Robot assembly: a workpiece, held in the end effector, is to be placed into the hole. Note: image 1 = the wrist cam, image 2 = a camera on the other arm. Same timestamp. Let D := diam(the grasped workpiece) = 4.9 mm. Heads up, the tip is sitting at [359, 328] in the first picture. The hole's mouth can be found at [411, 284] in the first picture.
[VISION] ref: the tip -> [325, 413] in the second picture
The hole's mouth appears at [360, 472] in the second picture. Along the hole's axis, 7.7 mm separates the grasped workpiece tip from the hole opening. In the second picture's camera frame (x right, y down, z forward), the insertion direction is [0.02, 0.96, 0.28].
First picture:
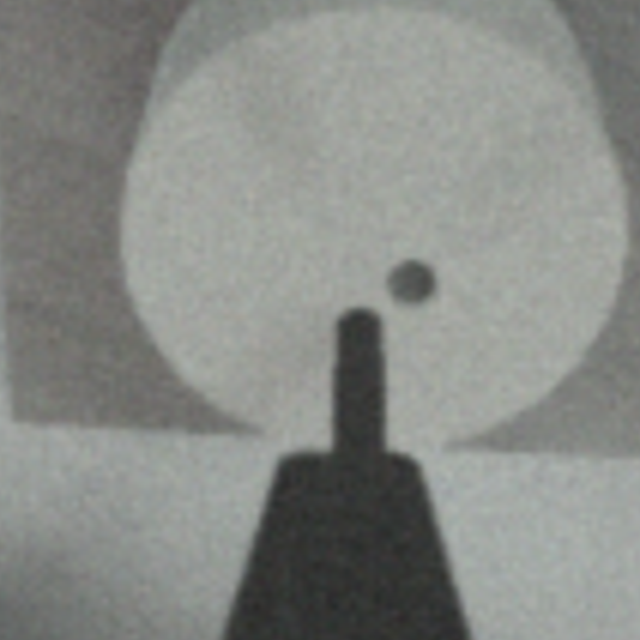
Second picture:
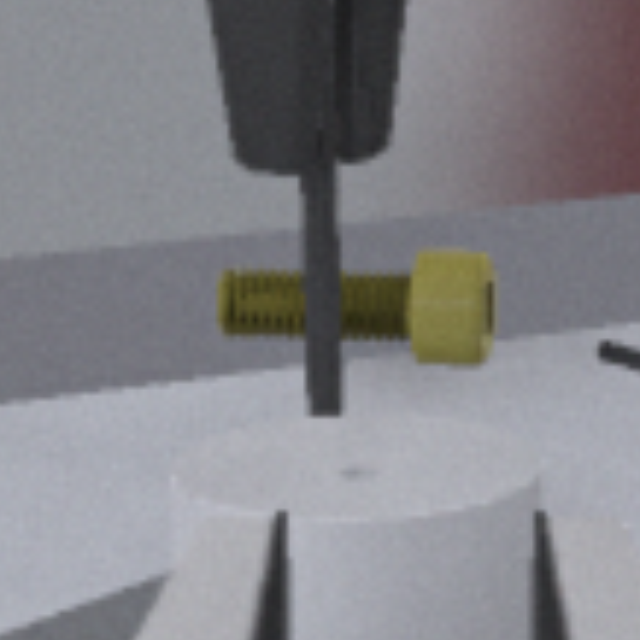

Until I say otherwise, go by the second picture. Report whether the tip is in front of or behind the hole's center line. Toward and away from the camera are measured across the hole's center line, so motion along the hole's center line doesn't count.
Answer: behind

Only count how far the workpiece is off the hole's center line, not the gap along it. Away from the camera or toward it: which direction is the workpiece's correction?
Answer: Toward the camera.

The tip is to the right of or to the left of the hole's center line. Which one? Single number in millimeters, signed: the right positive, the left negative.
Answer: -5

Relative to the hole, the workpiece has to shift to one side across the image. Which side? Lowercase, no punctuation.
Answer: right

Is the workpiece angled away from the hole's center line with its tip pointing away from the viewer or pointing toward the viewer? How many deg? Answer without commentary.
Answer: 0.0°

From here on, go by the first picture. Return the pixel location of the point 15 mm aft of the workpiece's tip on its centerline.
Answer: [359, 415]

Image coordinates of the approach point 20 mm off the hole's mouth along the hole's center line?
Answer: [417, 393]

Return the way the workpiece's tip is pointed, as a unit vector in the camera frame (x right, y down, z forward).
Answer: [-0.04, -0.55, 0.83]

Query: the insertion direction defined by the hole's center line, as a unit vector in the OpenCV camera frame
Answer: [-0.04, -0.55, 0.83]

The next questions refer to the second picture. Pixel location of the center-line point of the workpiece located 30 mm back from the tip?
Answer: [319, 193]

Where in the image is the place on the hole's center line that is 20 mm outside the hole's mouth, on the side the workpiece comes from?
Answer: [357, 328]

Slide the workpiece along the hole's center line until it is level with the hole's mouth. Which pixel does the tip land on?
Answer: [326, 467]

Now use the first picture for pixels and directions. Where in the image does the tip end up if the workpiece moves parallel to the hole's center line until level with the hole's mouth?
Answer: [359, 289]

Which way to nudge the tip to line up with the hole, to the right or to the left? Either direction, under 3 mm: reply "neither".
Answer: right

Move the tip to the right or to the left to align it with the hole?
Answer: right
